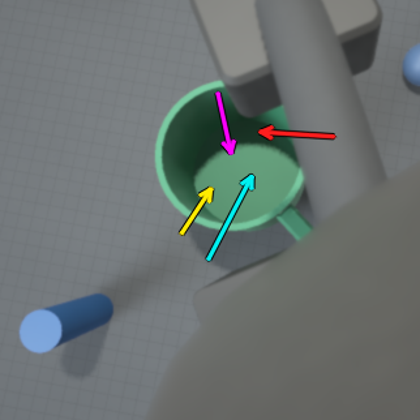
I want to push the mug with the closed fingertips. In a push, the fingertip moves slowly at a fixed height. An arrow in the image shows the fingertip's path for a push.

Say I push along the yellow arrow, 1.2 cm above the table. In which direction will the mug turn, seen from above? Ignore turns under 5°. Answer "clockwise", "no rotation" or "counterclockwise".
clockwise
